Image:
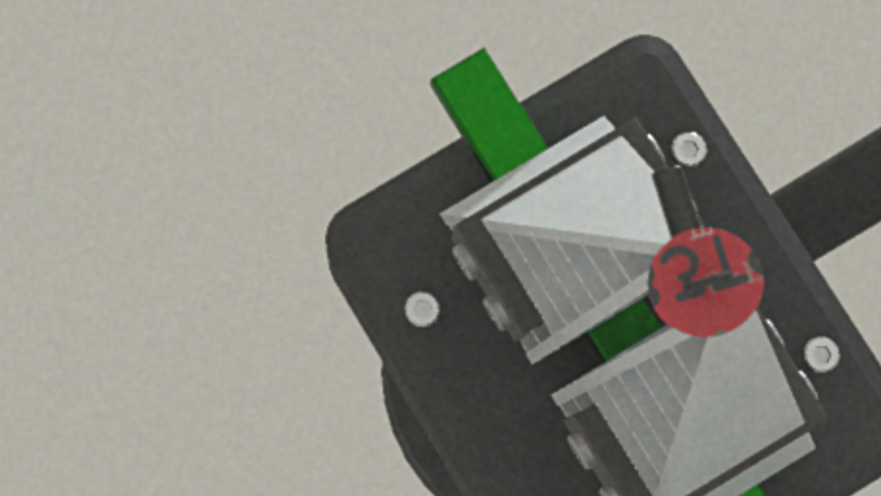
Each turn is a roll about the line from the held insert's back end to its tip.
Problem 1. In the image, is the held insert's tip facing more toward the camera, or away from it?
Toward

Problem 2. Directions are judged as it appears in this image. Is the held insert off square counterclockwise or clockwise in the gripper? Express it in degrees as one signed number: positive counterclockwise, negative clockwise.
-15.0

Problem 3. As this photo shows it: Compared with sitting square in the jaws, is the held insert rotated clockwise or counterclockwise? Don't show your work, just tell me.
Clockwise
